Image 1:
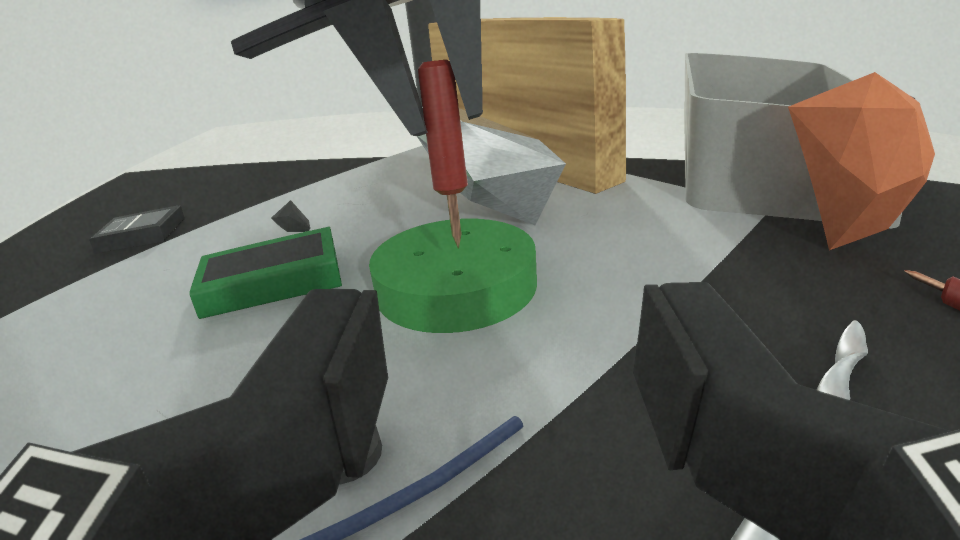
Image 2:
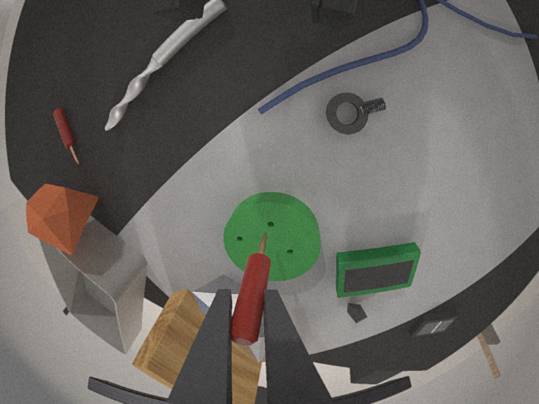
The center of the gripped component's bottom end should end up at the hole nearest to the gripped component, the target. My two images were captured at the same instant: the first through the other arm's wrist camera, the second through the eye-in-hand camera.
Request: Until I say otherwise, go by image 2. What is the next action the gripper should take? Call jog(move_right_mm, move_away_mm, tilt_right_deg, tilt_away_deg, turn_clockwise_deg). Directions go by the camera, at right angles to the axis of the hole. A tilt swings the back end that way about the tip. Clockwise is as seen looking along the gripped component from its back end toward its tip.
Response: jog(1.5, 0.5, -2, -8, 0)
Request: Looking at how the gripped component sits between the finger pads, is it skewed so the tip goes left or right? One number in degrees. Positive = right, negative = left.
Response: 11
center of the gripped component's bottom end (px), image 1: [458, 248]
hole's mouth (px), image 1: [457, 272]
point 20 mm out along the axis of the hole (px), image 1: [451, 222]
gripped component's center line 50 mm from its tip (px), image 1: [440, 108]
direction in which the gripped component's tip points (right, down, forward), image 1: [0.11, 0.93, 0.34]
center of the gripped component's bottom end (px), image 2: [265, 232]
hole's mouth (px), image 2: [270, 224]
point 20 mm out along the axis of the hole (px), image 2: [265, 243]
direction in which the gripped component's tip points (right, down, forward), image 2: [0.13, -0.55, 0.83]
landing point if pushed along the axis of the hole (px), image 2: [268, 223]
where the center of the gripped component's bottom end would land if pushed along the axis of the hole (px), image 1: [461, 272]
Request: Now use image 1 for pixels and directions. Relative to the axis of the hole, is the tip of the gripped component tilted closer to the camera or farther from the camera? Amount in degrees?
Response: closer, 8°
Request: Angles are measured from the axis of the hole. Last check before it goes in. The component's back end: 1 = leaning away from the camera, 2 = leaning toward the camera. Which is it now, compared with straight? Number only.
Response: 1
